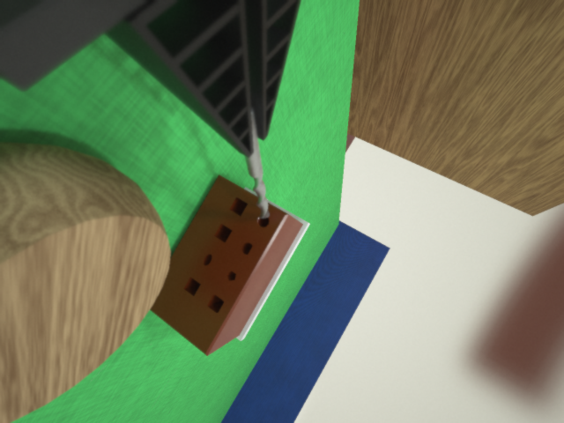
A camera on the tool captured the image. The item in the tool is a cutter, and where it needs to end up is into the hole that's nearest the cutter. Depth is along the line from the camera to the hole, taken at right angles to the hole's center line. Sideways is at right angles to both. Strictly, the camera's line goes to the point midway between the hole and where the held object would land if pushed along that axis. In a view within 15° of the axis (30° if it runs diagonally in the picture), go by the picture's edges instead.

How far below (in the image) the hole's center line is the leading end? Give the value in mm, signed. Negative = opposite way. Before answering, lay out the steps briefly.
Leading end at (264,216), hole at (263,221)
Gap along the axis ≈ 4.6 mm
Pushed straight in, it lands at (266,217)
Its miss has a component of 5.2 px up in the image
Scale that way ≈ 1.74 px/mm
Offset = 5.2 / 1.74 = 3.0 mm
=> -3.0
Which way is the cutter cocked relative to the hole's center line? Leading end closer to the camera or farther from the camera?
farther
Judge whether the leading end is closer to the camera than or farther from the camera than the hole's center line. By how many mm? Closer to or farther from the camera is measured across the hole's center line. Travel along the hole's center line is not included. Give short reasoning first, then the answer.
Leading end at (264,216), hole at (263,221)
Gap along the axis ≈ 4.6 mm
Pushed straight in, it lands at (266,217)
Its miss has a component of 1.5 px closer to the camera
Scale that way ≈ 1.65 px/mm
Offset = 1.5 / 1.65 = 0.9 mm
=> closer, 0.9 mm
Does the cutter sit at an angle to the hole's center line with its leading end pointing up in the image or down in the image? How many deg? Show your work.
Leading end at (264,216)
50 mm back along its center line: (254,164)
If it were straight, that would be at (227,198)
The difference has a component of 41.7 px up in the image
At about 2.47 px/mm, that's 41.7 / 2.47 = 16.9 mm
Its back end leans asin(16.9 / 50) = 20° that way, so its leading end points down in the image
=> down, 20°
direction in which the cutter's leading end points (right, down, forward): [0.03, 0.43, 0.90]
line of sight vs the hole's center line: 19°
